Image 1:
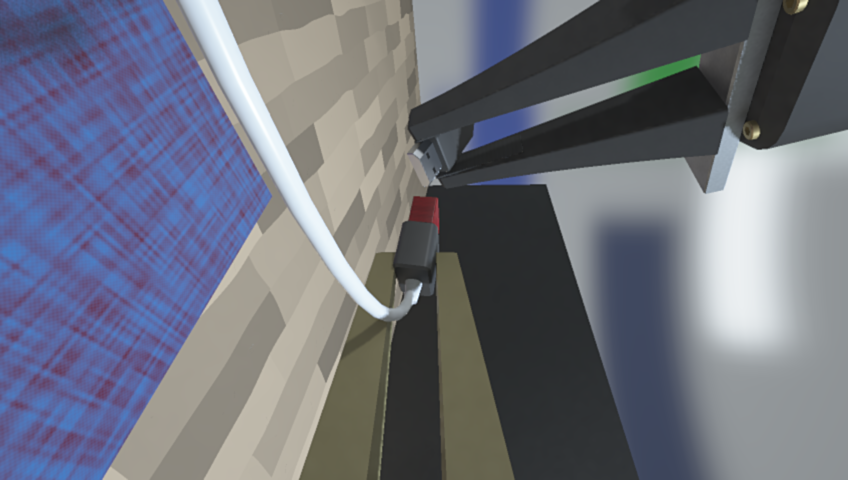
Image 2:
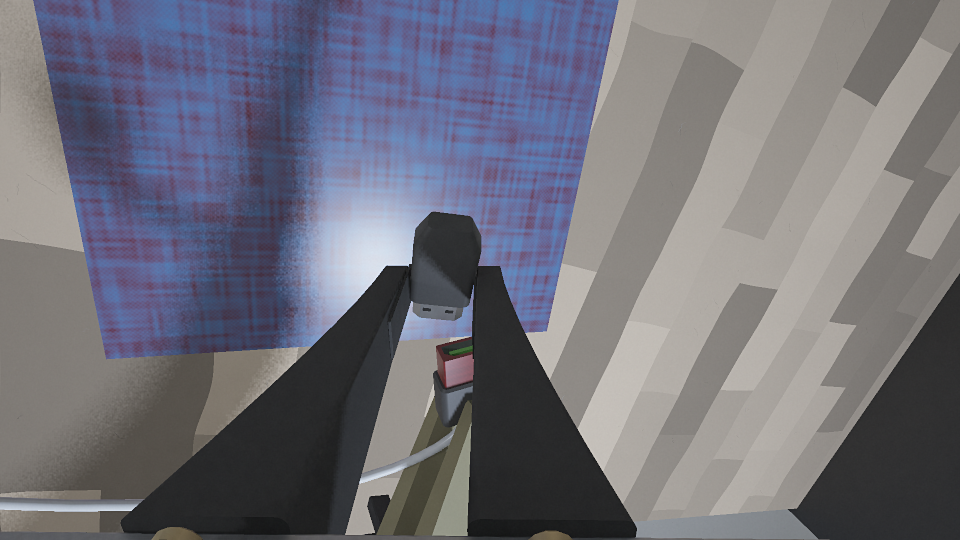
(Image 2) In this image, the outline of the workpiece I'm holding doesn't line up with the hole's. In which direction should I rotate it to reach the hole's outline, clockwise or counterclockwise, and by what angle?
Counterclockwise, 21.1°.
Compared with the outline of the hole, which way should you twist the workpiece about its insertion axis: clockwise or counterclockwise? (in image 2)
Twist it counterclockwise.
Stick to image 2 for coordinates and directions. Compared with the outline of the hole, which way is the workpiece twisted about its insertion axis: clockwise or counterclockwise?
It's twisted clockwise.
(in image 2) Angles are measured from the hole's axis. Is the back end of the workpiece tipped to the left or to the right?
right
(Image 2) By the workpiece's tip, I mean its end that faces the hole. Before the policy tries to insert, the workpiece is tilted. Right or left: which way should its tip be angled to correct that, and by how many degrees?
Right, 8.2 degrees
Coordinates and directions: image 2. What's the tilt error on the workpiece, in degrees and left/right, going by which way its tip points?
8.2° left
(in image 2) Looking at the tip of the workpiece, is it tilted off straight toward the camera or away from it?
Away
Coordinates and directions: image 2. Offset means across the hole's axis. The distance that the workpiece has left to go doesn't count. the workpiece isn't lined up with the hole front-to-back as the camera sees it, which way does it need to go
forward, toward the camera
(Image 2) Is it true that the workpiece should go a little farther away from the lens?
No
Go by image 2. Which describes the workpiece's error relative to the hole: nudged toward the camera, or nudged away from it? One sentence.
It's nudged away from the camera.
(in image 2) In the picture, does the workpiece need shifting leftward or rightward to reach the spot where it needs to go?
It needs shifting rightward.
